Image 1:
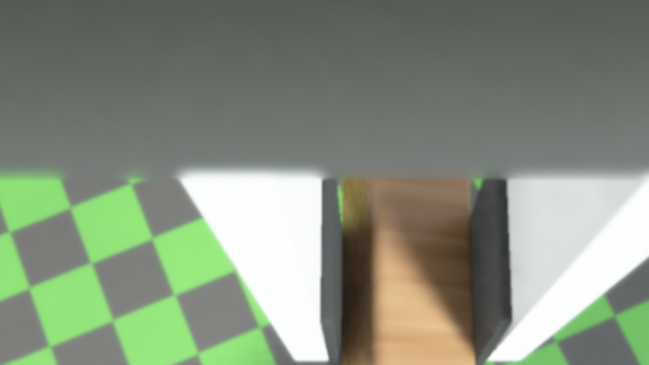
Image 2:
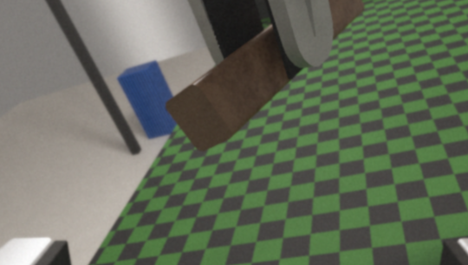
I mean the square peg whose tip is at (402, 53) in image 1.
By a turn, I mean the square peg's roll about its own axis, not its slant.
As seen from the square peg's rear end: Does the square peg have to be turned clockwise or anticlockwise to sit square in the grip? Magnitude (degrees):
Anticlockwise, 21 deg

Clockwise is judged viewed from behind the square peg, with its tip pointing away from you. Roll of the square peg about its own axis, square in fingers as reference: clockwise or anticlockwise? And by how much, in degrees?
Clockwise, 21 deg

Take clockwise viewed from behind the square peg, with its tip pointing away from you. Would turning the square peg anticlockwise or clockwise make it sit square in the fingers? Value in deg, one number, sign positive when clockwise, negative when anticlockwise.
-21
